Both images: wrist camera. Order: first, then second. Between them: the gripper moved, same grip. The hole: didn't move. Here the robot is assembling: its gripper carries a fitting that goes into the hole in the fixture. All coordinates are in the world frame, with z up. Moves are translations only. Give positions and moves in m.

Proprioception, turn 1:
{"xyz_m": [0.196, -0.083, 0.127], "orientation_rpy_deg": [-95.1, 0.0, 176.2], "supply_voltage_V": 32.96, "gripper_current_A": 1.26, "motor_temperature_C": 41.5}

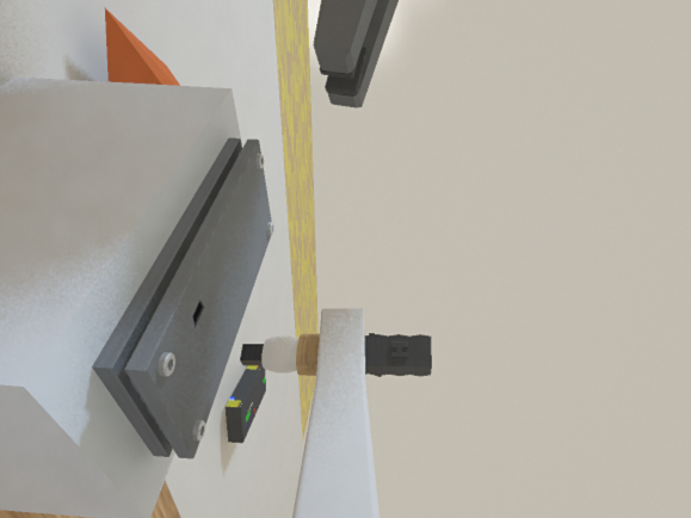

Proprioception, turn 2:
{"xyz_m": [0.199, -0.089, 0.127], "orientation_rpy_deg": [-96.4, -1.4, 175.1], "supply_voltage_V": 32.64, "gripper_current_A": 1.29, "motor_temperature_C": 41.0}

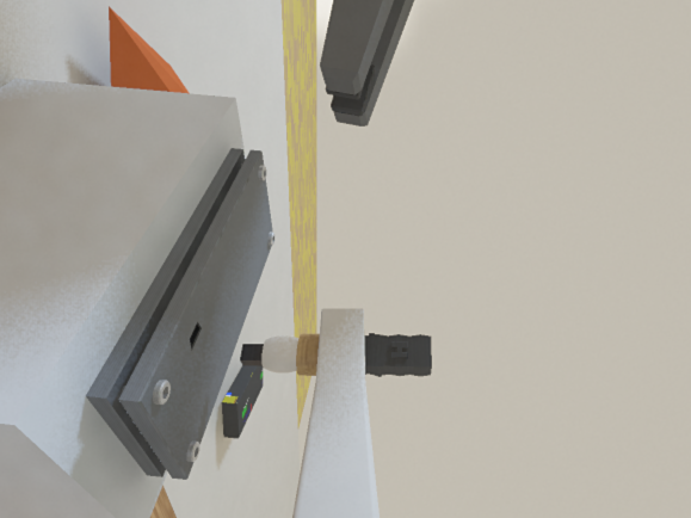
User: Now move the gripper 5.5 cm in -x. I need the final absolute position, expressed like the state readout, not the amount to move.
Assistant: [0.144, -0.089, 0.127]

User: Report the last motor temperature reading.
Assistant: 41.0 C

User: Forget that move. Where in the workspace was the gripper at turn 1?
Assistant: [0.196, -0.083, 0.127]
